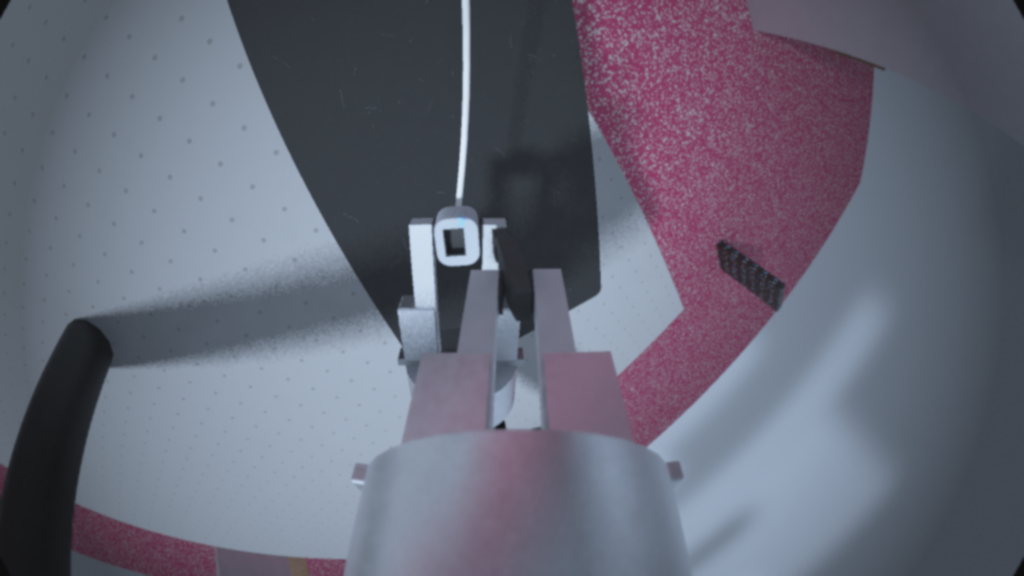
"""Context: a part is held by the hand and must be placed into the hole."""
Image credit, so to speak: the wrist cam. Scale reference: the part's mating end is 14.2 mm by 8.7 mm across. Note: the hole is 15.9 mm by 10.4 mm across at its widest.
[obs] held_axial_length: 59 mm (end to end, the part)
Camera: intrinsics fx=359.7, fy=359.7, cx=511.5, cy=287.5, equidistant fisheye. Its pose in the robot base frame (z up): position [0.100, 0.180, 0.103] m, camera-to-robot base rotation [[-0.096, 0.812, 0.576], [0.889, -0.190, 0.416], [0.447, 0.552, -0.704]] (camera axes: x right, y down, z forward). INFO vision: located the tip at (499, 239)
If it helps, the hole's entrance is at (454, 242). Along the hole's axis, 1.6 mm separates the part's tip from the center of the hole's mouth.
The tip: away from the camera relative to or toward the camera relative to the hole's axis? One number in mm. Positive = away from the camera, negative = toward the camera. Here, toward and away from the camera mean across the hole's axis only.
-2.4
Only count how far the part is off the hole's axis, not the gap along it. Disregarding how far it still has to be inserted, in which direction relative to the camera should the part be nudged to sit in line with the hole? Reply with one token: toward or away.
away
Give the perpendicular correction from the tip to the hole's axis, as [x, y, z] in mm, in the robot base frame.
[3.9, -22.4, -8.8]
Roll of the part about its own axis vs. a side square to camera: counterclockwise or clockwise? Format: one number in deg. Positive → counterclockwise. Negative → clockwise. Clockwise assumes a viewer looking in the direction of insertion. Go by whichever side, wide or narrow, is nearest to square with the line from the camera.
-15
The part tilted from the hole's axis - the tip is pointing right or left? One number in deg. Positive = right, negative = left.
-6
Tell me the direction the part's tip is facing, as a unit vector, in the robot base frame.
[0.01, 0.27, -0.96]
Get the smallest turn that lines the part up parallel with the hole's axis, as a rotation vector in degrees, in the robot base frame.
[6, 1, 0]
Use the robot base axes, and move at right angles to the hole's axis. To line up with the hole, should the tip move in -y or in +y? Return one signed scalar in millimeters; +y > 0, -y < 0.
-22.4
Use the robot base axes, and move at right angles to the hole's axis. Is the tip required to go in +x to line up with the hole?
yes
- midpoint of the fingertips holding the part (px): (515, 279)
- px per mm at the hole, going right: 1.9
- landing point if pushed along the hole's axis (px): (499, 237)
